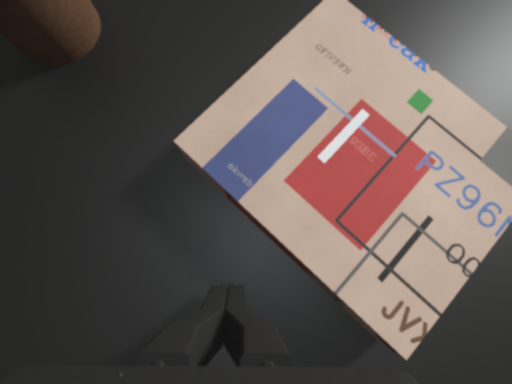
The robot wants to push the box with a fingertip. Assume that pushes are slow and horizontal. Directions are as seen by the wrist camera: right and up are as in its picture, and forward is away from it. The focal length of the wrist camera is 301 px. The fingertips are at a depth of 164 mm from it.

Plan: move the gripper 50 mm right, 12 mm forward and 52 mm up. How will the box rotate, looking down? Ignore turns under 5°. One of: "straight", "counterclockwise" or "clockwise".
straight

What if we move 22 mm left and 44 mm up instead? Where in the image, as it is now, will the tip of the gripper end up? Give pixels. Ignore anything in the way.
[187, 220]

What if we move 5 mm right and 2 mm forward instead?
[238, 298]
